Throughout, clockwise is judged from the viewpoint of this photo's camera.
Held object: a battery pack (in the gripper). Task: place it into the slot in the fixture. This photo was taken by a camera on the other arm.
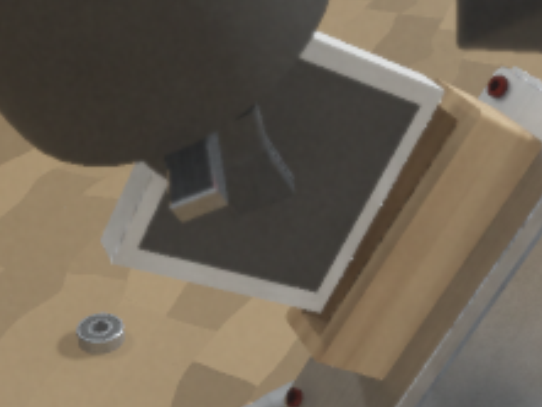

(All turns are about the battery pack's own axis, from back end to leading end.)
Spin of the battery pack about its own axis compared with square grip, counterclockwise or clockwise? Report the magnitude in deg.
Counterclockwise, 25.0 deg
